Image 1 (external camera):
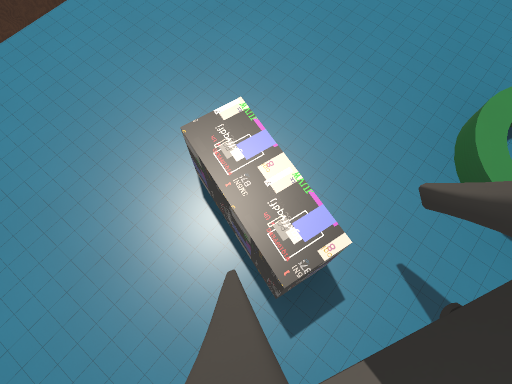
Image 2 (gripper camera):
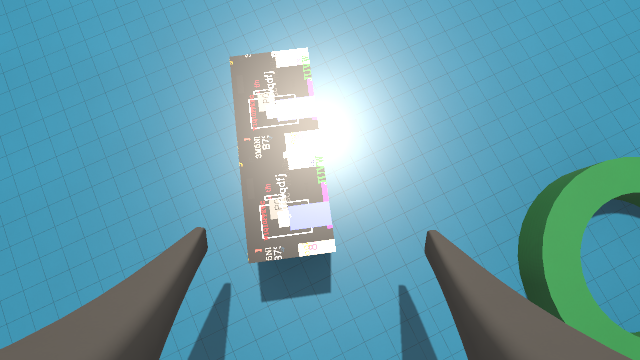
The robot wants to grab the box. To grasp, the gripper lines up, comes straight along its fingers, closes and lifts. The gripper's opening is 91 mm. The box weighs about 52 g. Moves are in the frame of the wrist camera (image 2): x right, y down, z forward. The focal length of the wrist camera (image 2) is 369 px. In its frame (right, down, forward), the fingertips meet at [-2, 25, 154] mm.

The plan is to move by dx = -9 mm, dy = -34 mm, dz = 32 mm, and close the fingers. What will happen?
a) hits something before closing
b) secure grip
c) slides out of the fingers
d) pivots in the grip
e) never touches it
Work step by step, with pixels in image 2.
Open fingertips: [208, 160] and [389, 162]
Their height above the table: 38 mm
Way in: clear.
The fingers overlap it by 26 mm from their tips.
Width at the pads: 41 mm
Once gripped, the pads press on it head-on.
Weight: about 52 g
Center of mass: [285, 163]
The pads can hold that.
Answer: b

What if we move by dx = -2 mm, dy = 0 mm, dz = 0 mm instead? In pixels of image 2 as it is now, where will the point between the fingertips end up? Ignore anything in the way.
[310, 239]
